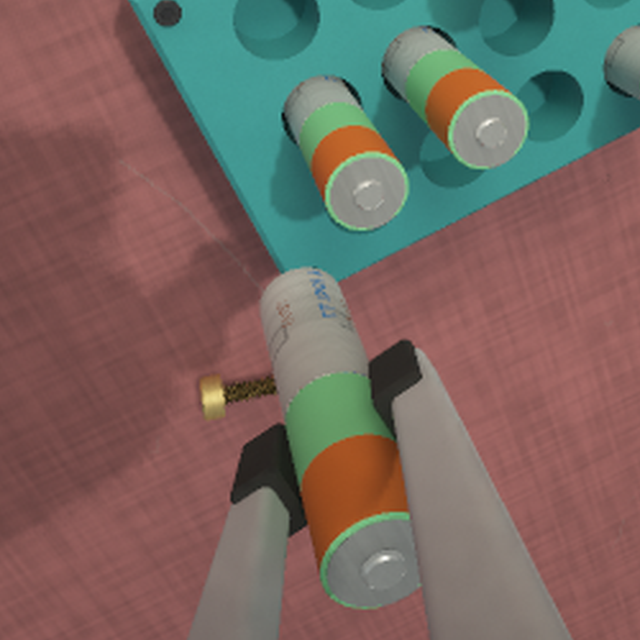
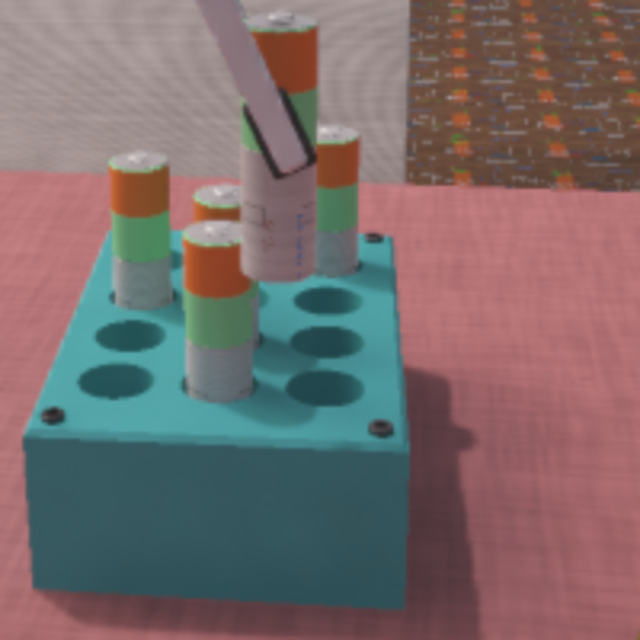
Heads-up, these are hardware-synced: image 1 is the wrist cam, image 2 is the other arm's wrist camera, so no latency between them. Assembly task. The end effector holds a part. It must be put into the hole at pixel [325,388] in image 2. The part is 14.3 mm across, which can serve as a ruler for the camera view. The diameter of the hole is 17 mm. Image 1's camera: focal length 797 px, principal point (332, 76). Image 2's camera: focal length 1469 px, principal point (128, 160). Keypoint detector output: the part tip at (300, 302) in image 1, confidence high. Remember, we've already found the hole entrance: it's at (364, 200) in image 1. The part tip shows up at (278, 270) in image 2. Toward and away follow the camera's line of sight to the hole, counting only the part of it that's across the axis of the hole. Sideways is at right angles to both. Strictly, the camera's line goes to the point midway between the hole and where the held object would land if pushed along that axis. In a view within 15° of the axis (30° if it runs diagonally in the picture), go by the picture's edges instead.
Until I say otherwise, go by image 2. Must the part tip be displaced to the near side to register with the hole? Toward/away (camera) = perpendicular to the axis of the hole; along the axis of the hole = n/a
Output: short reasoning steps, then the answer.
Image 2: tip at (278, 270), hole at (325, 388)
Image 1: tip at (300, 302), hole at (364, 200)
Let g be the gap along the axis, d the offset away from image 2's camera, and s the offset to the right in image 2
s ≈ -9.6 mm
In image 2 it looks 22.5 mm out along the axis: 0.89 g + 0.46 d + 0.01 s = 22.5
In image 1 it looks -17.9 mm across the axis (right is positive): 1.0 d - 0.02 s = -17.9
Solving: g = 34.7 mm, d = -18.1 mm
Answer: no
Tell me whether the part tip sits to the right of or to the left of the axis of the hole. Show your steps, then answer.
Tip at (278, 270), hole at (325, 388)
Gap along the axis ≈ 34.9 mm
Pushed straight in, it lands at (279, 428)
Its miss has a component of 46.0 px left
Scale that way ≈ 4.82 px/mm
Offset = 46.0 / 4.82 = 9.5 mm
Answer: left
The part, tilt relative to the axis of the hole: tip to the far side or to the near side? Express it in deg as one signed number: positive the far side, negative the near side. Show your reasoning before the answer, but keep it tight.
If it were straight, the part would be seen about 67° from end-on
It's seen about 67° from end-on
Its tail end leans 67 - 67 = 0°
Answer: 0
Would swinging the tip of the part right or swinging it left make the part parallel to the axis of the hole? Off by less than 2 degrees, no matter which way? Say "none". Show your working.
Tip at (278, 270)
50 mm back along its center line: (280, 21)
If it were straight, that would be at (277, 21)
The difference has a component of 2.1 px right
At about 5.43 px/mm, that's 2.1 / 5.43 = 0.4 mm
Its tail end leans asin(0.4 / 50) = 0° that way
Answer: none
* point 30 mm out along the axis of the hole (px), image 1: (406, 276)
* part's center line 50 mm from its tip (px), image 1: (382, 564)
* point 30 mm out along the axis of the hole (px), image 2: (326, 258)
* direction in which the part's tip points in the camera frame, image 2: [0.03, 0.95, 0.32]
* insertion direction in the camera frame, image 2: [0.04, 0.95, 0.32]
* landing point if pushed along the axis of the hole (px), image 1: (270, 206)
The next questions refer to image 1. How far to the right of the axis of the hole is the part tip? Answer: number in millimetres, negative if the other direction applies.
-18.9
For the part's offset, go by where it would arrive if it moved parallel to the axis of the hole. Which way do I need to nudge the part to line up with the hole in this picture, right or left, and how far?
Right, 18.9 mm
